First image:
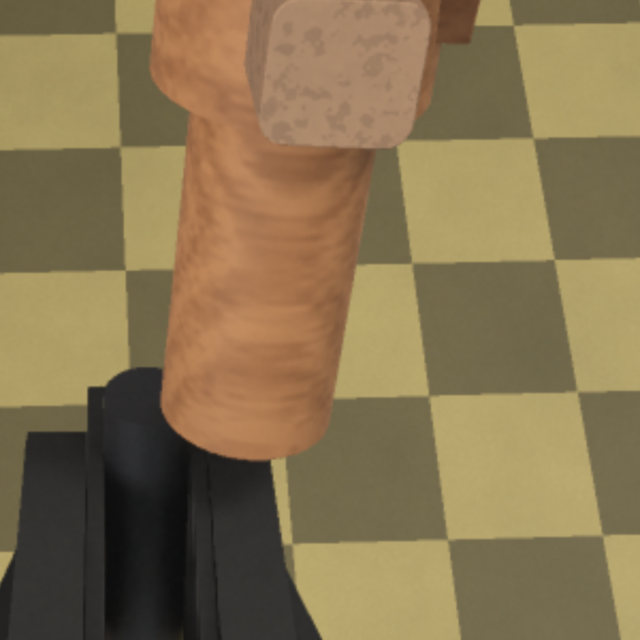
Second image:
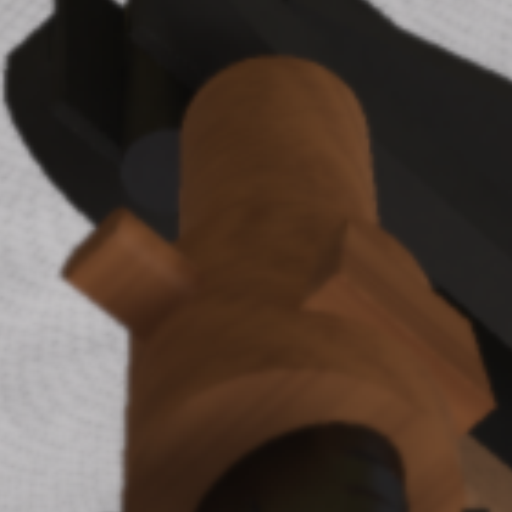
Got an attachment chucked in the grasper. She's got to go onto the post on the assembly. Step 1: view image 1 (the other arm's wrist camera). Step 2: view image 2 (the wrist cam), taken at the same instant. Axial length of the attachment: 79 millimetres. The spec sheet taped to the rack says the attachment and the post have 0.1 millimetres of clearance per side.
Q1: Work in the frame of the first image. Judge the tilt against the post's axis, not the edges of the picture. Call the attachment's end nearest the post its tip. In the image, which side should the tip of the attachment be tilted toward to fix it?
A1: Right
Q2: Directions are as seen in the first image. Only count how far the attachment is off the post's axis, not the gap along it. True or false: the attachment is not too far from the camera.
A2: True
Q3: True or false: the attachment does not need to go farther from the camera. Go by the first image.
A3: False
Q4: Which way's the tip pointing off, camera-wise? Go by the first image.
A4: Toward the camera.
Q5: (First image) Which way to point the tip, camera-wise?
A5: Away from the camera.
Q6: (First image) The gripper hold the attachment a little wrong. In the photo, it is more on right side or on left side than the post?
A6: Right side
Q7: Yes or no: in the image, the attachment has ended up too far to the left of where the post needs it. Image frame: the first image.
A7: No
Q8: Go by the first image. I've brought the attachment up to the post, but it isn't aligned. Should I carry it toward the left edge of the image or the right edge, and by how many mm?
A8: The left edge, 6 mm
